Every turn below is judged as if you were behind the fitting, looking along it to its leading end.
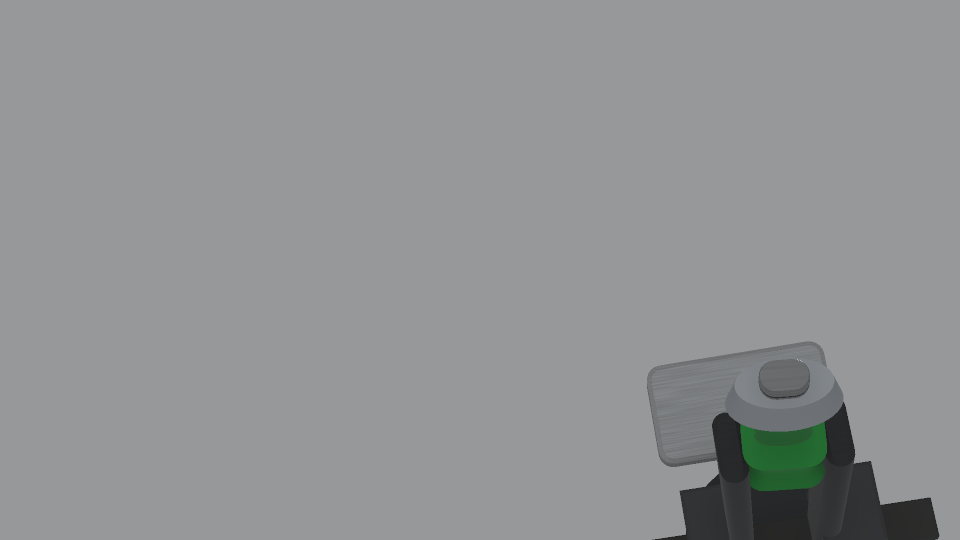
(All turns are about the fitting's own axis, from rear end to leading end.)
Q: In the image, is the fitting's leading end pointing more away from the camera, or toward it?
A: Toward
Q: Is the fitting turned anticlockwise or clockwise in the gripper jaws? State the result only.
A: Anticlockwise
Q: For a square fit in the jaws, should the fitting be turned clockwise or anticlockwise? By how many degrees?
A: Clockwise, 5°
